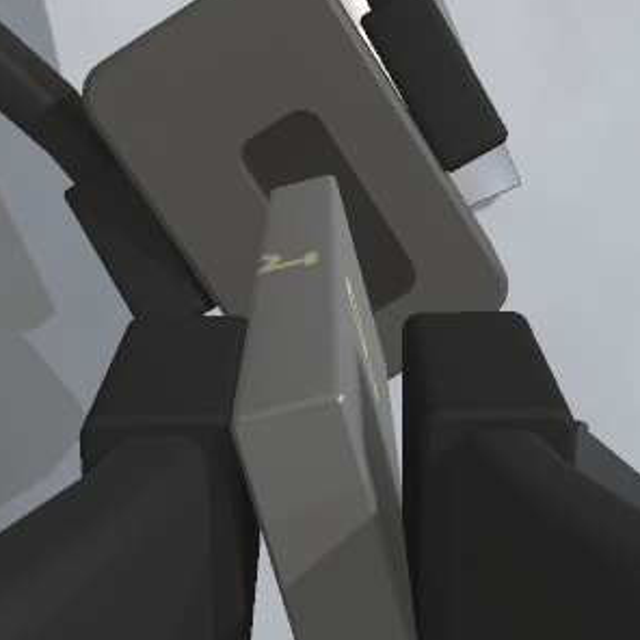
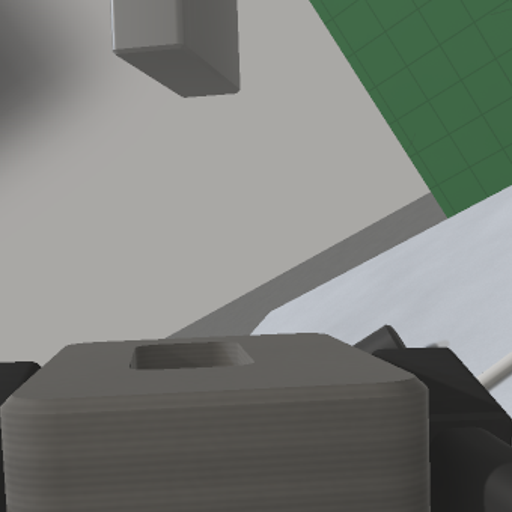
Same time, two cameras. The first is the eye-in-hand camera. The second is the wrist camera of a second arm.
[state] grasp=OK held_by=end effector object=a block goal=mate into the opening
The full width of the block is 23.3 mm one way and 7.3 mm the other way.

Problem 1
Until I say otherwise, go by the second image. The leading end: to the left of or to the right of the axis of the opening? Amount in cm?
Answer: right, 0.06 cm
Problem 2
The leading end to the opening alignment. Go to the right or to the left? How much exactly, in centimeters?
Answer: left, 0.06 cm
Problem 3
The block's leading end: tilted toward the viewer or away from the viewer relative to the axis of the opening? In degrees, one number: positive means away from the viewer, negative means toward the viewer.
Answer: -2
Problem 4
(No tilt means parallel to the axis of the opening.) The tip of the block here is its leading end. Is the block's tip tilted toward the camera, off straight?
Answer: Yes.
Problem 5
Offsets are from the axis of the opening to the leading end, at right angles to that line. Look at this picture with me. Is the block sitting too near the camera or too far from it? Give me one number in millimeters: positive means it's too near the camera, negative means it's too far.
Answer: -1.9 mm
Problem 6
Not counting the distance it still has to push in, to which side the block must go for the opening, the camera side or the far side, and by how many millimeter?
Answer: To the camera side, 1.9 mm.
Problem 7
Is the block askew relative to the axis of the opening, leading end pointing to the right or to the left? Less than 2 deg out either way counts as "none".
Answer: none
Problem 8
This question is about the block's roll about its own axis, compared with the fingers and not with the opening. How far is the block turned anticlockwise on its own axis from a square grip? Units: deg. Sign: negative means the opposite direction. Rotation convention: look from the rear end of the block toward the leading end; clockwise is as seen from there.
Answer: 14
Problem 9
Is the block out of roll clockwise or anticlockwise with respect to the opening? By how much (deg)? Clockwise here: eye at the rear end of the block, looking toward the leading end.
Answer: clockwise, 18 deg
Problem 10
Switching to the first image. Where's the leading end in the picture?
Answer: [329, 281]
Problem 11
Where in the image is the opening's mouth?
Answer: [328, 217]
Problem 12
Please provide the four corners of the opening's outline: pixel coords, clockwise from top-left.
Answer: [229, 151], [308, 100], [425, 282], [347, 330]
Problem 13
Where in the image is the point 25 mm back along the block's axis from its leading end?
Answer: [330, 349]
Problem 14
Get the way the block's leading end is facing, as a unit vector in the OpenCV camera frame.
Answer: [-0.05, -0.28, 0.96]
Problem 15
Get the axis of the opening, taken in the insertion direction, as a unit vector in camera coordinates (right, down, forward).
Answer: [-0.03, -0.24, 0.97]
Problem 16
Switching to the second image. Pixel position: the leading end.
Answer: [182, 75]
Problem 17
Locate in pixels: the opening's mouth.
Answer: [189, 353]
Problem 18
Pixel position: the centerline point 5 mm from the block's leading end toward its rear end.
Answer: [180, 27]
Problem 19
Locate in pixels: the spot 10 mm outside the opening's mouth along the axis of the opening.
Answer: [184, 259]
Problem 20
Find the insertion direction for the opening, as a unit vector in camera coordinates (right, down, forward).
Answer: [0.04, 0.99, 0.12]
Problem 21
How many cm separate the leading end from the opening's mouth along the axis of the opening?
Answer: 2.93 cm
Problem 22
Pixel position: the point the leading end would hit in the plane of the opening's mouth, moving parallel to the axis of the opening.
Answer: [194, 352]
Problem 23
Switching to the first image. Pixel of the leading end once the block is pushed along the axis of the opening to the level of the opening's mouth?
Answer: [332, 232]
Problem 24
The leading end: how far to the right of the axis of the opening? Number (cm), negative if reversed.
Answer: 0.05
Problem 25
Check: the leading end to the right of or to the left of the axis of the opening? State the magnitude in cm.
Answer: right, 0.05 cm
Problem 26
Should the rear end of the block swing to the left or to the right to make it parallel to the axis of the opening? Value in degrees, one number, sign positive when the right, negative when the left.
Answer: -1
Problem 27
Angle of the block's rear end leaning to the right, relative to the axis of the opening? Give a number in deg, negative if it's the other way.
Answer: 1
